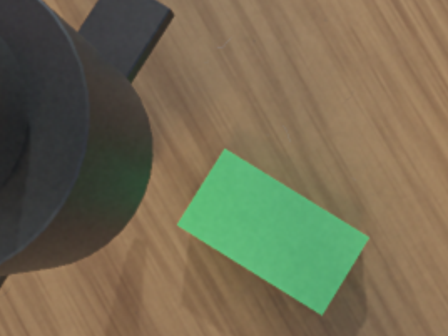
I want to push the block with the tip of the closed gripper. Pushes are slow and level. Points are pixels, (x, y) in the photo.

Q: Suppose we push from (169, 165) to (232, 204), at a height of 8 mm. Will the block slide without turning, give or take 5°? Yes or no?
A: Yes
